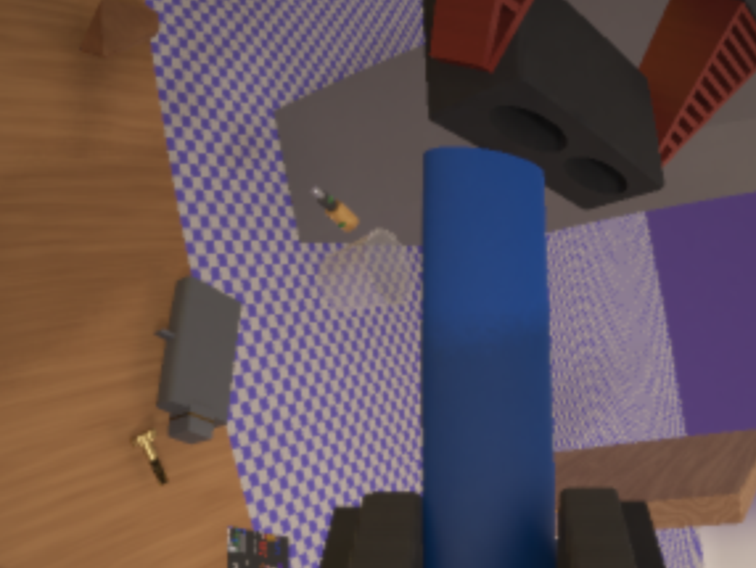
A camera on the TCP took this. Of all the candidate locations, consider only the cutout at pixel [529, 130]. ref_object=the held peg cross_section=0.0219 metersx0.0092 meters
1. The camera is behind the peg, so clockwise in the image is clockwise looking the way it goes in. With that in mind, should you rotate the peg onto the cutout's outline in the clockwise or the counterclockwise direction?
Rotate it in the clockwise direction.
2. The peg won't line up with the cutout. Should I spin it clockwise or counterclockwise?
Spin it 30.8° clockwise.
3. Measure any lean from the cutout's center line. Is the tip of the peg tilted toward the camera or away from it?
away
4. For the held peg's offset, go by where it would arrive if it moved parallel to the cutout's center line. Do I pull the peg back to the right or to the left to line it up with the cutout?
right
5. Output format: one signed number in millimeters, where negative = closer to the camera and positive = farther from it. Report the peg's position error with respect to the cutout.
-12
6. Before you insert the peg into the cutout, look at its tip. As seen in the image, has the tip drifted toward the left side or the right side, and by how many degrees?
The right side, 3.0 degrees
